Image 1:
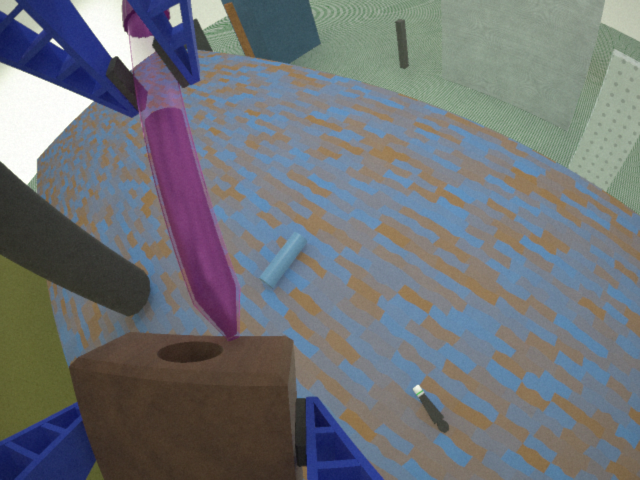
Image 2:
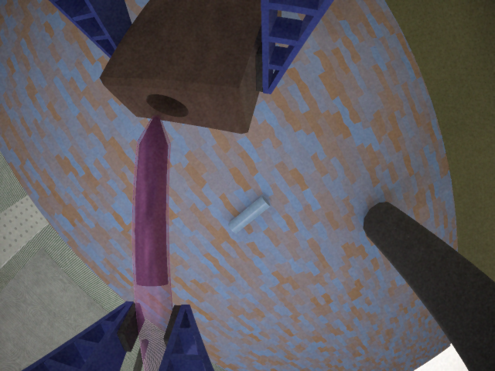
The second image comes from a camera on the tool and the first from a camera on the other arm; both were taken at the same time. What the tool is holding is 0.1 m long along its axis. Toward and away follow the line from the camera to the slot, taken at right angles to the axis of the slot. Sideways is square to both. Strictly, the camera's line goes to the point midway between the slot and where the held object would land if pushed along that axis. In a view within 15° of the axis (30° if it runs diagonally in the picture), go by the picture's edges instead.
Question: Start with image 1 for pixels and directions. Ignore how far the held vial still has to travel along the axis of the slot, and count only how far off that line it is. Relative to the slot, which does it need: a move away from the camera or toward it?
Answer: toward
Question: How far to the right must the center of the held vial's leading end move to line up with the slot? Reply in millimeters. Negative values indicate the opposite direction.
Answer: -10
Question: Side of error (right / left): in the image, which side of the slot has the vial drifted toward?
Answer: Right
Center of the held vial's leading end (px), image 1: [233, 338]
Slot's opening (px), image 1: [190, 351]
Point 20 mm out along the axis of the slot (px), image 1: [182, 255]
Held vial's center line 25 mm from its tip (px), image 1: [195, 234]
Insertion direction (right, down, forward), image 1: [0.04, 1.00, -0.02]
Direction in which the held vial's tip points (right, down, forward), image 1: [0.33, 0.94, 0.02]
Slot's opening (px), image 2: [167, 106]
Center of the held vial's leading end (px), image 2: [156, 116]
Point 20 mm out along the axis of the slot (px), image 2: [144, 167]
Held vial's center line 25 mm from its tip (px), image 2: [151, 186]
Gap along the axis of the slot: 1 mm
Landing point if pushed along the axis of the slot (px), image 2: [157, 115]
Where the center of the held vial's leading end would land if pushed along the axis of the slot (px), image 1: [233, 340]
